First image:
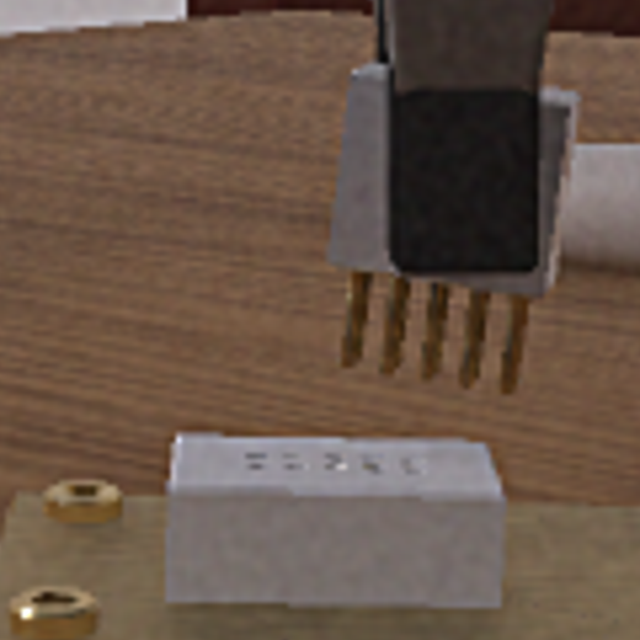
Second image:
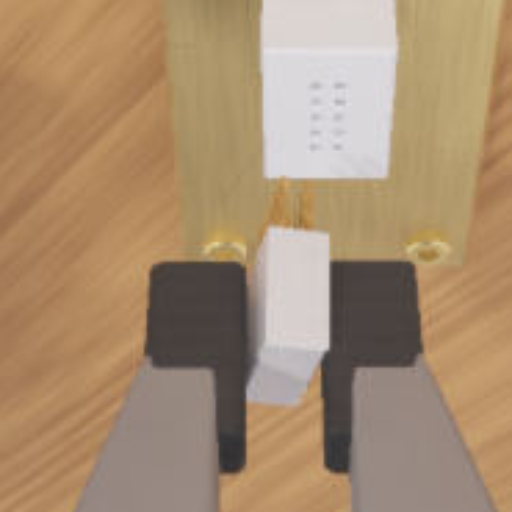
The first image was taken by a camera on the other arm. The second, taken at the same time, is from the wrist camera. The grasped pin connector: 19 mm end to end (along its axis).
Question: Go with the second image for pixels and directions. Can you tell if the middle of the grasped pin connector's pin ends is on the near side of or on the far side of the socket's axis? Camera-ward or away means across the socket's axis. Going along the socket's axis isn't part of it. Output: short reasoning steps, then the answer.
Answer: The second image: leading end at (285,204), socket at (327,118)
The first image: leading end at (428,375), socket at (334,462)
Let g be the gap along the axis, d the offset away from the second image's camera, and s the offset to the right in the second image
s ≈ -4.5 mm
In the second image it looks 8.8 mm out along the axis: 0.78 g + 0.63 d + 0.01 s = 8.8
In the first image it looks 5.8 mm across the axis (right is positive): 1.0 d - 0.05 s = 5.8
Solving: g = 6.8 mm, d = 5.6 mm
So: Far side
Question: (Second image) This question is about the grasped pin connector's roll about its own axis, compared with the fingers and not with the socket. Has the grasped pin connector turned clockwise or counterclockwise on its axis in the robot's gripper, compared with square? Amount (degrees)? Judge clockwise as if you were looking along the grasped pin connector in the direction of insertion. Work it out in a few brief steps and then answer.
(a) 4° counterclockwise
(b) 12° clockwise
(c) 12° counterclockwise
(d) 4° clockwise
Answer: Across its leading end, its midline runs from (269,202) to (301,206)
Square in the fingers, that would run from (269,204) to (302,205)
So it's rolled about 12° clockwise
So: b
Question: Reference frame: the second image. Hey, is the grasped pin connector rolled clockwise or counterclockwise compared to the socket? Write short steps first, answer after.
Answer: Across its leading end, its midline runs from (269,202) to (301,206)
Matched to the socket, that would run from (269,204) to (302,205)
So it's rolled about 12° clockwise
So: Clockwise
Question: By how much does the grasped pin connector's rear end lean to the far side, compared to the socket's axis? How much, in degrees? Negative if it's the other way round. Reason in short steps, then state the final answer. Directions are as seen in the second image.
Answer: Leading end at (285,204)
10 mm back along its center line: (283,292)
If it were straight, that would be at (285,287)
The difference has a component of 4.9 px to the far side
At about 5.49 px/mm, that's 4.9 / 5.49 = 0.9 mm
Its rear end leans asin(0.9 / 10) = 5° that way, so its leading end points to the near side
So: 5
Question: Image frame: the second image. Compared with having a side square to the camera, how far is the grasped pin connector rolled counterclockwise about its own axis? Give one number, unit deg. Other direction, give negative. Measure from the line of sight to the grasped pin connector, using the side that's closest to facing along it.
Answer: -11
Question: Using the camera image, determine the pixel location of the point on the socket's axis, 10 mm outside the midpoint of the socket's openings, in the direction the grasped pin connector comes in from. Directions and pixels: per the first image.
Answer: (339,311)
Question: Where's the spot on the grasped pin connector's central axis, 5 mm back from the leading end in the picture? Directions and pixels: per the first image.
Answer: (438,299)
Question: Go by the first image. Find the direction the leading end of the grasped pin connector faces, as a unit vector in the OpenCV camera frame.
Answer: [-0.12, 0.98, 0.17]
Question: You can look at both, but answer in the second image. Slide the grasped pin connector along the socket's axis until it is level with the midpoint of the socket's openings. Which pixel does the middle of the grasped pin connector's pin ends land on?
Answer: (285,152)
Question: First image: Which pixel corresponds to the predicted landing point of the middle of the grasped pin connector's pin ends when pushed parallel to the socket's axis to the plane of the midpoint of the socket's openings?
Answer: (424,481)
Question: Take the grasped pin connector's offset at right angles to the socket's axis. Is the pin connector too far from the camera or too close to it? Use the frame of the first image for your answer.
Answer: Too close to the camera, by 4.2 mm.
